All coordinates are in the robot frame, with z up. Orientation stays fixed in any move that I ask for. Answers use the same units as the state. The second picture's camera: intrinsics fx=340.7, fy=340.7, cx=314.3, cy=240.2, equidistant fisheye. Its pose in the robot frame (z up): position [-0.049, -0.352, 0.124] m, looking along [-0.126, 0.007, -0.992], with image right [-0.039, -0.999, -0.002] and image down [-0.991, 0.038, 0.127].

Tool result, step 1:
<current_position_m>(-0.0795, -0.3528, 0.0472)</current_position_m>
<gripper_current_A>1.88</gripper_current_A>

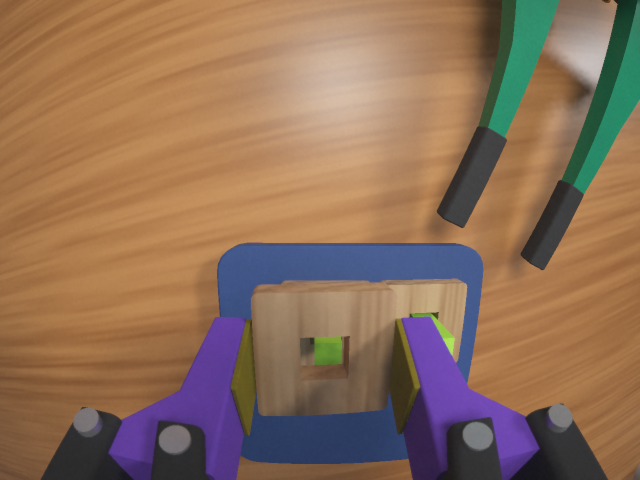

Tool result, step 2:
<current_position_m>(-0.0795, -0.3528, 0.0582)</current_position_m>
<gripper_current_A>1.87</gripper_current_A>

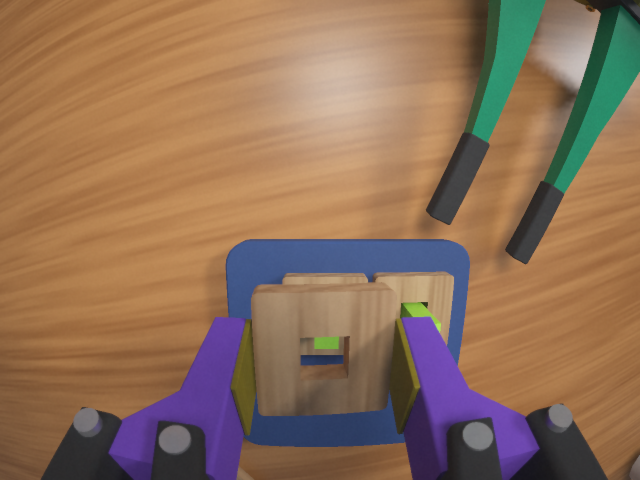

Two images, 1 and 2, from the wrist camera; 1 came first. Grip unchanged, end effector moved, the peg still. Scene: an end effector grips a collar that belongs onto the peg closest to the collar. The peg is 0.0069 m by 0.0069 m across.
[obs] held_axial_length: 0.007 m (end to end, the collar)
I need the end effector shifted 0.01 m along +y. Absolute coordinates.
(-0.0795, -0.3428, 0.0582)
